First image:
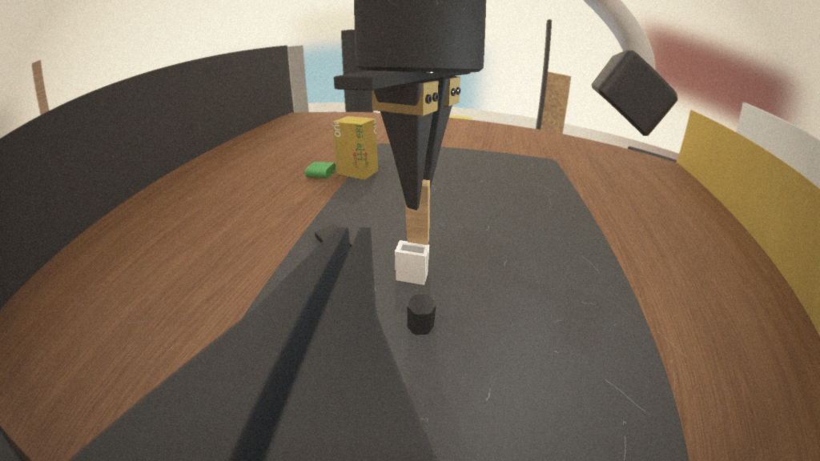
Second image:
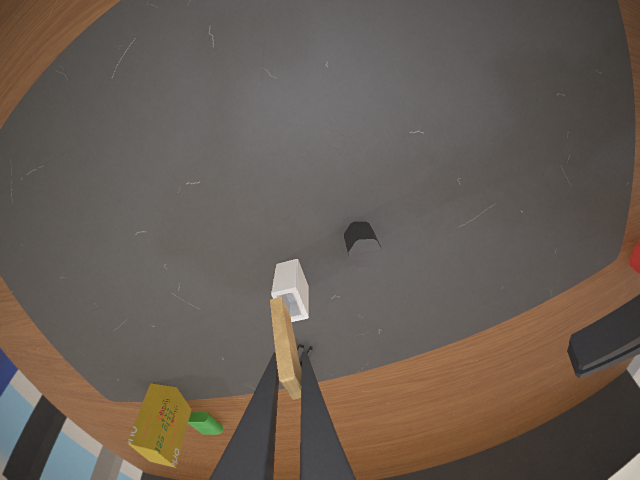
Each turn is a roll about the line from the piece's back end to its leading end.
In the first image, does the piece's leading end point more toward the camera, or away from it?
Away
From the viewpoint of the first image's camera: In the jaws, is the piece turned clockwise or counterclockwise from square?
Counterclockwise
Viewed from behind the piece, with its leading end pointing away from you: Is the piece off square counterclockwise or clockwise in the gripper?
Counterclockwise
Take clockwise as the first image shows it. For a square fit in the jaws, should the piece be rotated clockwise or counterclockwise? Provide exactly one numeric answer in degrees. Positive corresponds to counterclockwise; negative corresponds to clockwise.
-16
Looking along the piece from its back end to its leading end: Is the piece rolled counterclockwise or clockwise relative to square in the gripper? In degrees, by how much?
16 deg counterclockwise
